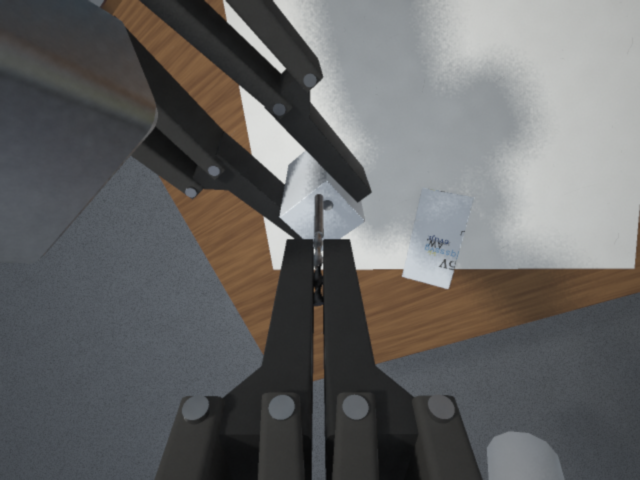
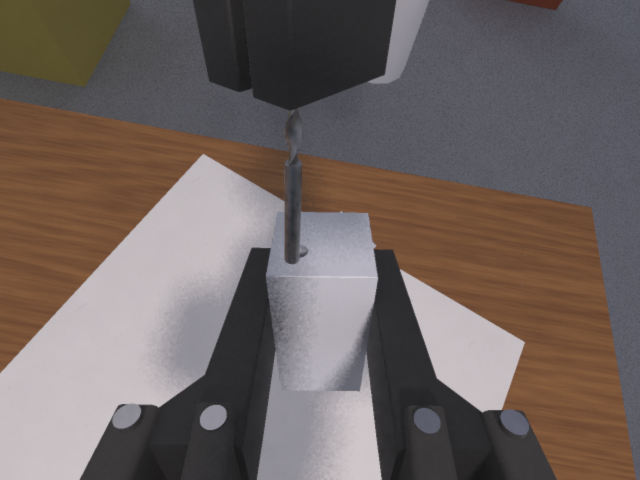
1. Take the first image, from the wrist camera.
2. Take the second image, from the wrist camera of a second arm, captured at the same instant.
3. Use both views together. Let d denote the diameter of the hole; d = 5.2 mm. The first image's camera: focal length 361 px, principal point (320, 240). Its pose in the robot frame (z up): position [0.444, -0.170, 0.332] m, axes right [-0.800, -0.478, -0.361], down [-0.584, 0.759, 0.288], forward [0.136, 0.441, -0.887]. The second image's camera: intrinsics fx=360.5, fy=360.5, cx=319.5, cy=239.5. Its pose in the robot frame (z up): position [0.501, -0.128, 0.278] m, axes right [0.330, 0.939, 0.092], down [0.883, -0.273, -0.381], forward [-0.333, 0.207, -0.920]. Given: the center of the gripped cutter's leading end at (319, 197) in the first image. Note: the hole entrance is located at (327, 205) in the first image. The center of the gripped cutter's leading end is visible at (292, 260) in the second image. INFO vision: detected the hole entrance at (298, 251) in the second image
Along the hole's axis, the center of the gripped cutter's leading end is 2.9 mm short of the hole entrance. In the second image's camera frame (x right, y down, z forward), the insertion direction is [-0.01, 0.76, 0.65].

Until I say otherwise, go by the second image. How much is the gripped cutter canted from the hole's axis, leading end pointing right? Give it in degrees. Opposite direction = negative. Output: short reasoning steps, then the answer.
Leading end at (292, 260)
30 mm back along its center line: (293, 139)
If it were straight, that would be at (284, 142)
The difference has a component of 8.8 px right
At about 5.38 px/mm, that's 8.8 / 5.38 = 1.6 mm
Its tail end leans asin(1.6 / 30) = 3° that way, so its leading end points left
Final answer: -3
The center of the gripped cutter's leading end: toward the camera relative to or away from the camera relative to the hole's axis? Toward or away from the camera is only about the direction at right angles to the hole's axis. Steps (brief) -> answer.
The second image: leading end at (292, 260), hole at (298, 251)
The first image: leading end at (319, 197), hole at (327, 205)
Let g be the gap along the axis, d the offset away from the second image's camera, and s the offset to the right in the second image
s ≈ -1.6 mm
In the second image it looks -2.1 mm out along the axis: 0.74 g + 0.67 d + 0.01 s = -2.1
In the first image it looks -3.3 mm across the axis (right is positive): 0.69 d - 0.72 s = -3.3
Solving: g = 3.0 mm, d = -6.5 mm
Final answer: Toward
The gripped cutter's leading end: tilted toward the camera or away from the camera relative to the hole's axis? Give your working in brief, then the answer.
Leading end at (292, 260)
30 mm back along its center line: (293, 139)
If it were straight, that would be at (284, 142)
The difference has a component of 3.2 px away from the camera
At about 2.37 px/mm, that's 3.2 / 2.37 = 1.4 mm
Its tail end leans asin(1.4 / 30) = 3° that way, so its leading end points toward the camera
Final answer: Toward
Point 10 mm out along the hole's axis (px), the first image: (327, 217)
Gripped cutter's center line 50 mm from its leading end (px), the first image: (318, 286)
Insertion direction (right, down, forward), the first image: [0.00, -0.58, 0.82]
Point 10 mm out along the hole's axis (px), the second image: (296, 220)
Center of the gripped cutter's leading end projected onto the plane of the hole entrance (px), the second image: (292, 269)
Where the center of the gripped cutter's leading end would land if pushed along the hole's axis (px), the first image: (318, 193)
